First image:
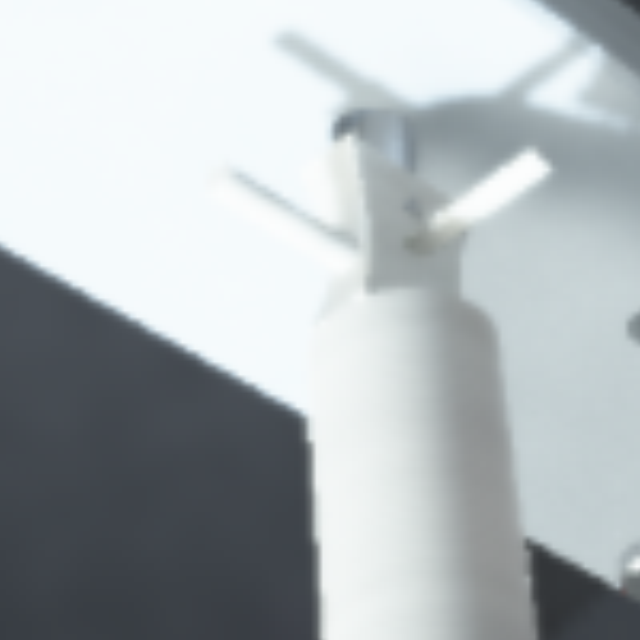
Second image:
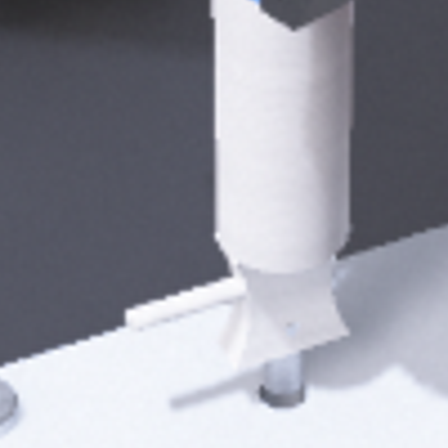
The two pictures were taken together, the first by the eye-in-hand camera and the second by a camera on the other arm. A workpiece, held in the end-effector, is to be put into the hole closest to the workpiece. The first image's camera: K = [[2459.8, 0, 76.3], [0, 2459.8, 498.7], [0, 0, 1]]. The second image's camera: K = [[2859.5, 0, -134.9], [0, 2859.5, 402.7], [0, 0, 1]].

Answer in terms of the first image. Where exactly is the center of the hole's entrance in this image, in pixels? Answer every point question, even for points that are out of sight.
[363, 133]

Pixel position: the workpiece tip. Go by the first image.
[382, 130]

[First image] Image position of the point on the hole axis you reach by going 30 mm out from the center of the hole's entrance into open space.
[379, 538]

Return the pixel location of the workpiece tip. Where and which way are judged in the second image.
[282, 381]

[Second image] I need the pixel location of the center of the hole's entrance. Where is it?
[283, 392]

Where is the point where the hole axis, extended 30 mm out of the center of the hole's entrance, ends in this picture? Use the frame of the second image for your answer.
[291, 138]

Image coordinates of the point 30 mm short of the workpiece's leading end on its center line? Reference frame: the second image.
[283, 116]

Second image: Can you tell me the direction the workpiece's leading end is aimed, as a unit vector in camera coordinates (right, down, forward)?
[0.10, 0.73, 0.68]

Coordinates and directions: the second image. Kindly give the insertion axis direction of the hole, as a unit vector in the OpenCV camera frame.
[0.08, 0.69, 0.71]

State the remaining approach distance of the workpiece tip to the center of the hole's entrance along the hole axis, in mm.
0.2 mm

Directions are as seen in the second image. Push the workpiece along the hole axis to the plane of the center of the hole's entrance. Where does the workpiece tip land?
[282, 383]

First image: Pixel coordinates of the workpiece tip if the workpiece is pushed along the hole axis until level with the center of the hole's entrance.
[382, 127]

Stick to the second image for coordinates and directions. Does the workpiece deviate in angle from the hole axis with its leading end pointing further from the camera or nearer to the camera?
Nearer

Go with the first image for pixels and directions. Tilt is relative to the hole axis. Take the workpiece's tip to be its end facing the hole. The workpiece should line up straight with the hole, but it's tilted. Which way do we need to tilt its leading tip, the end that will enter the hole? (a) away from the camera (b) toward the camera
b

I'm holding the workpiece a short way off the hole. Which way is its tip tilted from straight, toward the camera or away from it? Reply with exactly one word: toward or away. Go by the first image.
away
